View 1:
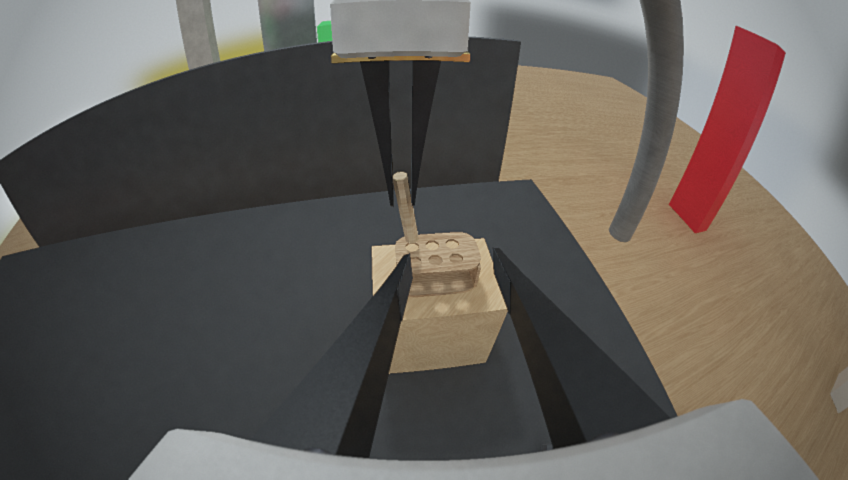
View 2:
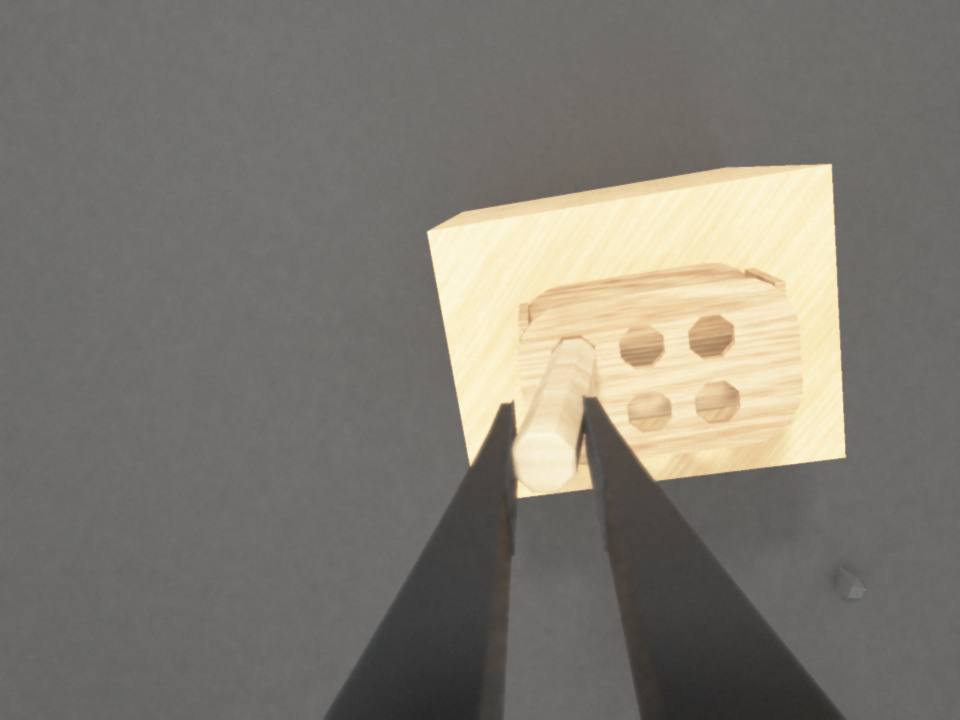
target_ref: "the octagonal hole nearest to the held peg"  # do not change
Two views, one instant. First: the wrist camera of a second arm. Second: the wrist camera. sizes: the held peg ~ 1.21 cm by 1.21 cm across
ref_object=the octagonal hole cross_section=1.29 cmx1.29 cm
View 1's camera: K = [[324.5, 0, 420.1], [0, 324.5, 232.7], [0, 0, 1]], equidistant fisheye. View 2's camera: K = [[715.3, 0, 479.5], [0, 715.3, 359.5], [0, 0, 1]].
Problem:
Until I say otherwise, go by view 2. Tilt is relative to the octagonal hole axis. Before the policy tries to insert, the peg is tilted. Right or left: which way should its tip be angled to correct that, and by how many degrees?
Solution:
Left, 8 degrees

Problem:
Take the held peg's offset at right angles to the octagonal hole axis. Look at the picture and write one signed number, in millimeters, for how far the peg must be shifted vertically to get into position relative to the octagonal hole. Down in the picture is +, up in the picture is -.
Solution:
+1.3 mm

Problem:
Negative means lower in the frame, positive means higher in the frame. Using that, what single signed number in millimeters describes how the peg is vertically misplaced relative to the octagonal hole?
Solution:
+1.3 mm
